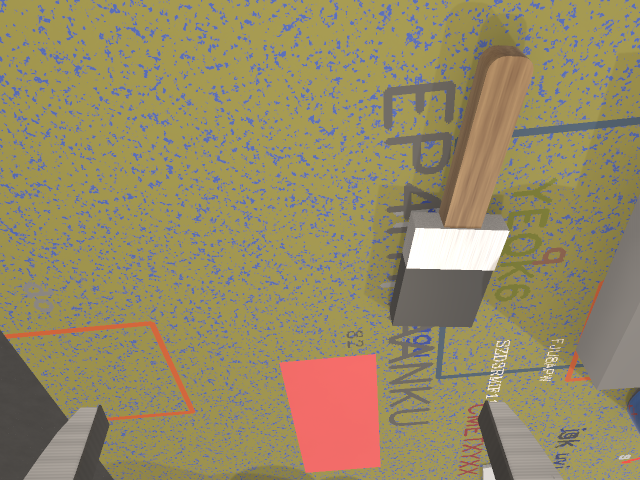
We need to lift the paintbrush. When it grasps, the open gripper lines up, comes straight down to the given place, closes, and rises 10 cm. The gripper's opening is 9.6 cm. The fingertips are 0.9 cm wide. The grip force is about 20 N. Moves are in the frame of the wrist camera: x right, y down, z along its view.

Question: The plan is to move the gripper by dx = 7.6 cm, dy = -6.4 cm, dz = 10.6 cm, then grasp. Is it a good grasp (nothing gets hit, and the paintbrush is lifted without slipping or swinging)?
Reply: Yes.
